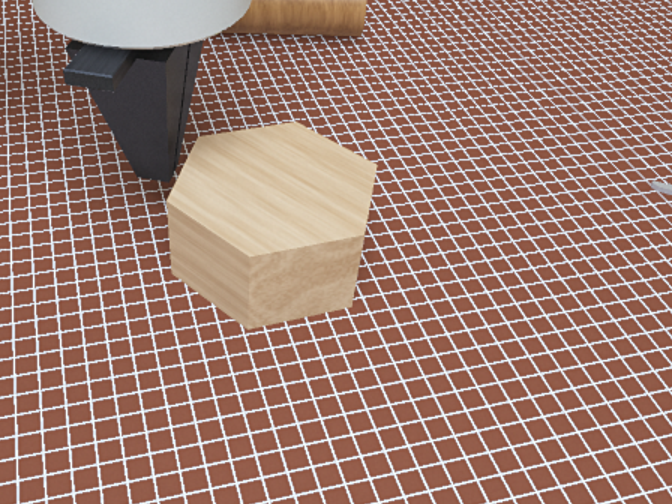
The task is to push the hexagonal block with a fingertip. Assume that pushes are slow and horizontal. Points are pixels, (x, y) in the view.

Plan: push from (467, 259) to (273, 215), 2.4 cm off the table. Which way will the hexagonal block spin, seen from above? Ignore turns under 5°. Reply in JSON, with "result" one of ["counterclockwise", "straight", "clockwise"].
{"result": "straight"}

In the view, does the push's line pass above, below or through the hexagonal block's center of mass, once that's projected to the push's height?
Through it

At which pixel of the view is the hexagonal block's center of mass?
(273, 219)

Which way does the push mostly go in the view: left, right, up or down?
left
